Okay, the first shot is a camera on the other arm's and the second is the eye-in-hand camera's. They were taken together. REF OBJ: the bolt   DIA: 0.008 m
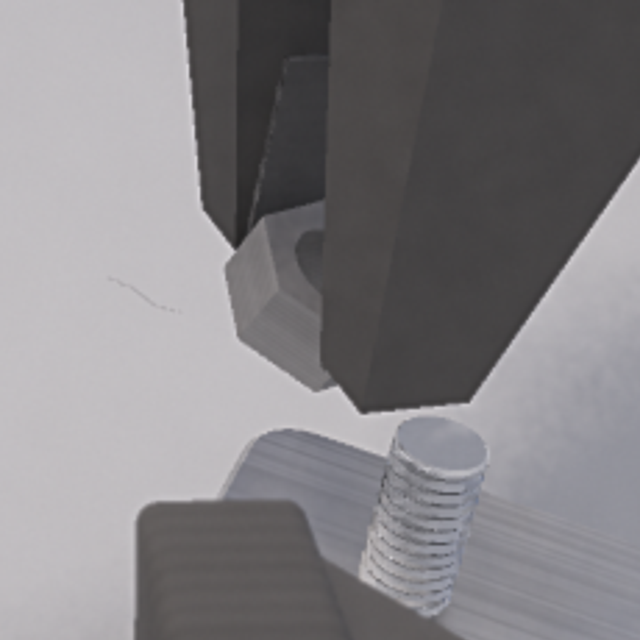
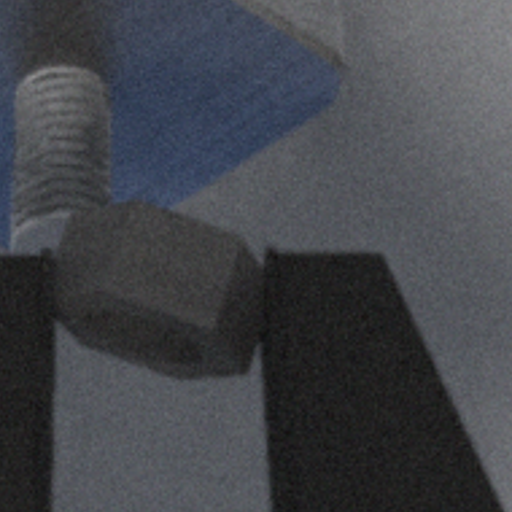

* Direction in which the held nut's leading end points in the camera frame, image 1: [-0.42, 0.66, 0.62]
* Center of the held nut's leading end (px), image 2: [174, 247]
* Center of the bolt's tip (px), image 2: [61, 248]
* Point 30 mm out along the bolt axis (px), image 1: [529, 119]
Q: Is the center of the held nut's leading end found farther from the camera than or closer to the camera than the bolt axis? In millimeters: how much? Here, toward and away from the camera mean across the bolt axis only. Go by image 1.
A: 0 mm
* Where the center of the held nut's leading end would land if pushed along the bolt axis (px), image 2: [171, 161]
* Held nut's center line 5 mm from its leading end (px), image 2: [151, 313]
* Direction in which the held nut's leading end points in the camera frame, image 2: [0.32, -0.88, 0.36]
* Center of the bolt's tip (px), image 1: [442, 442]
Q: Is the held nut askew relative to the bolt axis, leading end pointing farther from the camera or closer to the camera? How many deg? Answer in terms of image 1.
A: 9 degrees farther
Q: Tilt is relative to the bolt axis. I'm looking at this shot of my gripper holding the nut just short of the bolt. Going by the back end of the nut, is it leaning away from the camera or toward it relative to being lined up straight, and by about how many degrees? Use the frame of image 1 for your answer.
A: Toward the camera, 9°
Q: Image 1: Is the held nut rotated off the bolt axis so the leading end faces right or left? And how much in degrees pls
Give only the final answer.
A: 21 degrees left
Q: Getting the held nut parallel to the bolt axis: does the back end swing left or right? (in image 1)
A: Left
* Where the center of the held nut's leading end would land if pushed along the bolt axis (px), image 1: [280, 396]
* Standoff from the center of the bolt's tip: 7 mm
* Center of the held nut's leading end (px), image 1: [297, 322]
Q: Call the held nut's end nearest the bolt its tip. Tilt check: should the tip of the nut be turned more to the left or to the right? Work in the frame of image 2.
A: left
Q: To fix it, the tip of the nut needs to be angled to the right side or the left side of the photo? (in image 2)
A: It needs to be angled to the left side.
